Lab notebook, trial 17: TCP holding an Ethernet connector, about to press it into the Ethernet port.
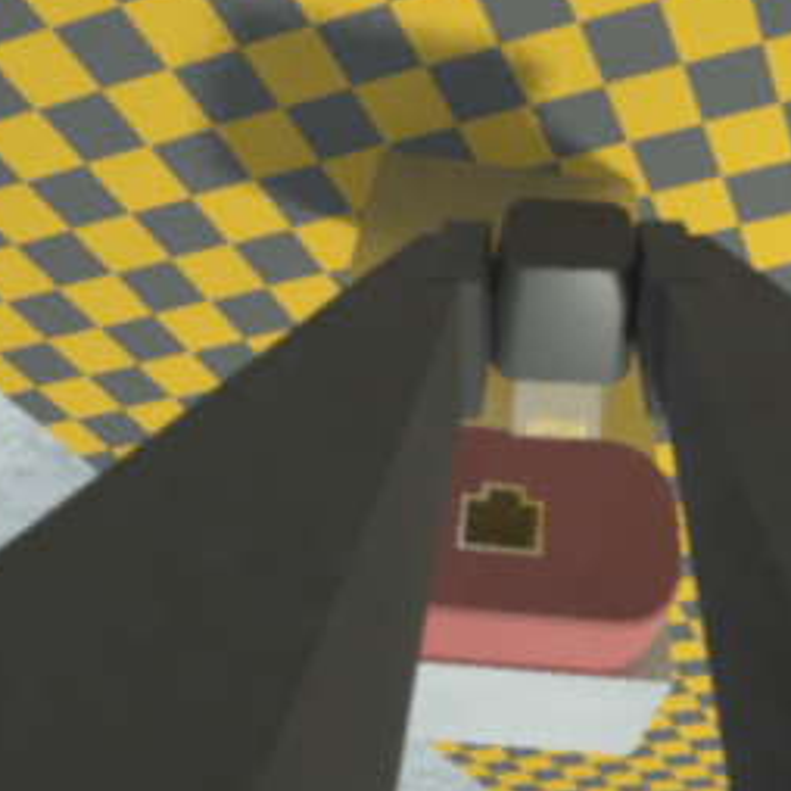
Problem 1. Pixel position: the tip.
(556, 416)

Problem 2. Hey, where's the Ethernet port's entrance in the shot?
(501, 524)

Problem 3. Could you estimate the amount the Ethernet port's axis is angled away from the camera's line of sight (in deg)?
26°

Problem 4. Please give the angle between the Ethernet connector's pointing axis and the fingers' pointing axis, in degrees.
67°

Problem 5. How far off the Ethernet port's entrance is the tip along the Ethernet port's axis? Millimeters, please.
40.0 mm

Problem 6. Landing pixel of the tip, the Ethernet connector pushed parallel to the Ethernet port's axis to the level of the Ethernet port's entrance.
(515, 555)

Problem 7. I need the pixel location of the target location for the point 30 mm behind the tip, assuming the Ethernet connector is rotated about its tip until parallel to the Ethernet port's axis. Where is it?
(598, 272)

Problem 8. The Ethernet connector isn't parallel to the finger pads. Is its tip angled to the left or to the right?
left

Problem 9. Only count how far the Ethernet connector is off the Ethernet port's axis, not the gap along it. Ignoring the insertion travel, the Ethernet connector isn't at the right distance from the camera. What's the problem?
It's too close to the camera.

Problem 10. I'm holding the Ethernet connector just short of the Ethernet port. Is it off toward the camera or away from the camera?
It's off toward the camera.

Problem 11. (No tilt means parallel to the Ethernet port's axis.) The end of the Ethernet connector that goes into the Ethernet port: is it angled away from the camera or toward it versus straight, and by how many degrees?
Toward the camera, 3°

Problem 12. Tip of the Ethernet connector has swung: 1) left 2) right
2

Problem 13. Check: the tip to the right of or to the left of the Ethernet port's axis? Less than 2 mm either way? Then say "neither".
right

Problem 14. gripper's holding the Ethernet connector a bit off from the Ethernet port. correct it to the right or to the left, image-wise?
to the left
